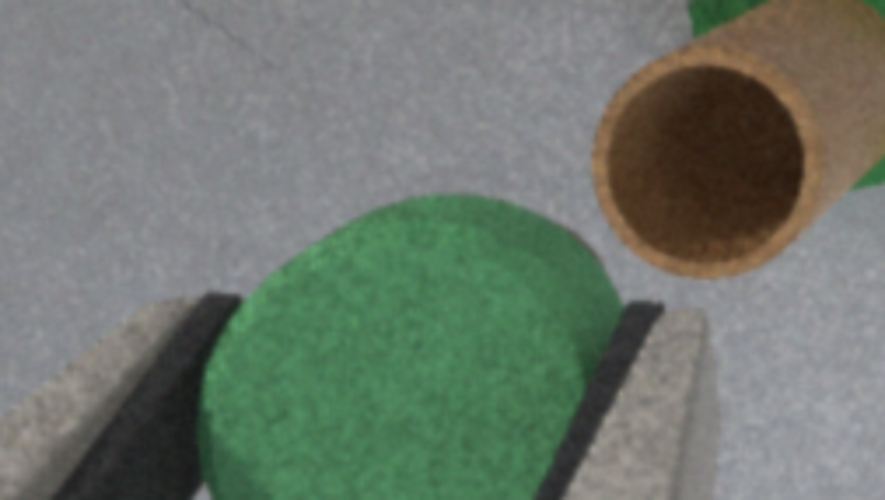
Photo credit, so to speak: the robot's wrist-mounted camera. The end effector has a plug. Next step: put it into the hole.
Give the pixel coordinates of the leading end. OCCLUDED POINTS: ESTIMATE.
x=515, y=310

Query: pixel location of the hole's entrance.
x=705, y=164

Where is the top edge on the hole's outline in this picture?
x=706, y=65

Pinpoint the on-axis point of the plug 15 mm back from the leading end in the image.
x=451, y=374

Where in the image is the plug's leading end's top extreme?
x=516, y=215

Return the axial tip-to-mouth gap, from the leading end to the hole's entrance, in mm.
27.7

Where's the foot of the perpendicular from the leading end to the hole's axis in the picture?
x=574, y=257

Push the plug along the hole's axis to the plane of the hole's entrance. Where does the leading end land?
x=657, y=207

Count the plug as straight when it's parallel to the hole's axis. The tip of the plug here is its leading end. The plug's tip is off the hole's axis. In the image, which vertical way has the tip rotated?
Down

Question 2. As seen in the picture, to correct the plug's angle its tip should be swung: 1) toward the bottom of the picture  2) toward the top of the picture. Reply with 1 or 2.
2

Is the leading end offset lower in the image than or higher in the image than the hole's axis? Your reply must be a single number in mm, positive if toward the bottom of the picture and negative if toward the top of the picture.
3.2

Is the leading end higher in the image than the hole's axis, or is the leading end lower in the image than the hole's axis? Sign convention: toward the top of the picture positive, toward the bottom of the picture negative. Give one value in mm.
-3.2

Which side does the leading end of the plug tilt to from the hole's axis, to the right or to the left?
Left

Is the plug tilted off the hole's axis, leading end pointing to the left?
Yes
